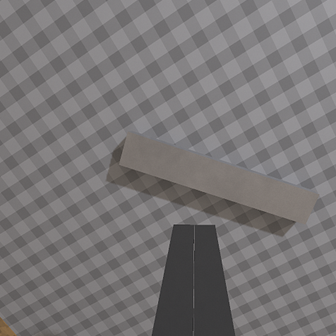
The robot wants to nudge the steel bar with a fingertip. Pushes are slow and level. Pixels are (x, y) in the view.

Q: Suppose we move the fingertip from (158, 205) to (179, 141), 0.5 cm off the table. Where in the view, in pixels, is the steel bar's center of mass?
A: (219, 177)

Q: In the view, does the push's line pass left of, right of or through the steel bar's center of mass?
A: Left of it

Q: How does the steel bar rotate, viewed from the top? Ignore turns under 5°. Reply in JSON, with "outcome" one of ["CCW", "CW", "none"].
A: {"outcome": "CW"}
